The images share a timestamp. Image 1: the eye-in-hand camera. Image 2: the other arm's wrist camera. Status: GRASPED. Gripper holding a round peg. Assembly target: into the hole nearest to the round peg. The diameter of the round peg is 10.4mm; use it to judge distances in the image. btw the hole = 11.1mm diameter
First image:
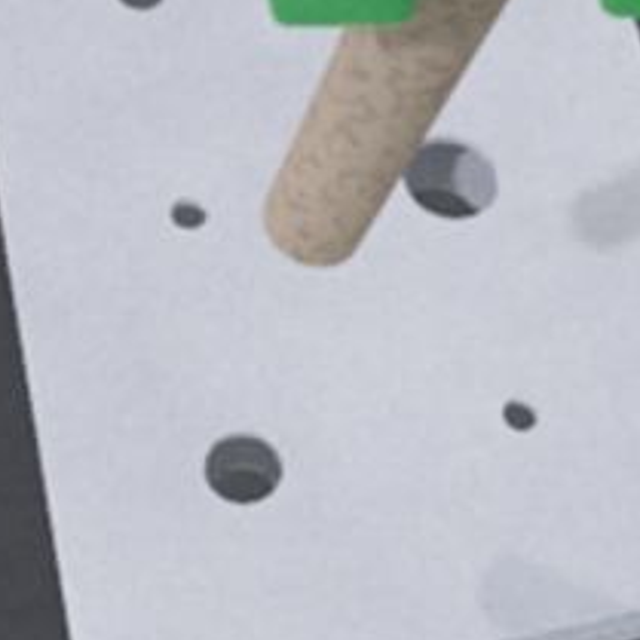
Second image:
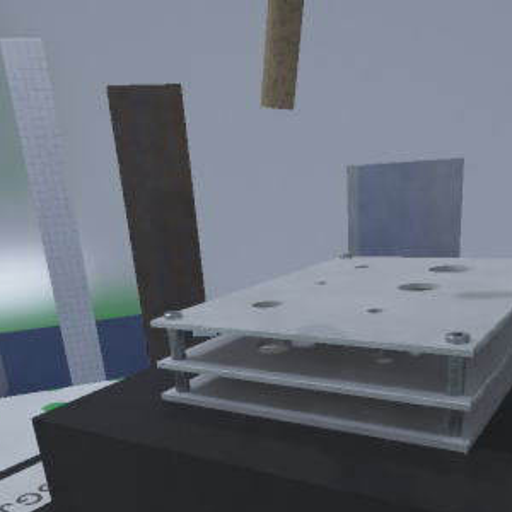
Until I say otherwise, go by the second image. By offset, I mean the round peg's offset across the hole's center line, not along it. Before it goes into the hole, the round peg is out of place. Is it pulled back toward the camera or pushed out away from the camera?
Pulled back
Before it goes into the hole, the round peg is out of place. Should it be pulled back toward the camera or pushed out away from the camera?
Pushed out
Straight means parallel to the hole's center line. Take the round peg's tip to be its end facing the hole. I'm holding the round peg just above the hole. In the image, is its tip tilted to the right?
No
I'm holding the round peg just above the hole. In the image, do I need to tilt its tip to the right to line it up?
Yes
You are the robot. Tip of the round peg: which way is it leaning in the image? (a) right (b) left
b
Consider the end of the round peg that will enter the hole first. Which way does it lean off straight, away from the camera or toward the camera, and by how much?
Away from the camera, 8°
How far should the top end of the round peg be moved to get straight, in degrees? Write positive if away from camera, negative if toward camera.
+8°
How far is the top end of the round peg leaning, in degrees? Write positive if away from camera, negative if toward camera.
-8°
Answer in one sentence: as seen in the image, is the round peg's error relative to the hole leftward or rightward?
Its error is rightward.
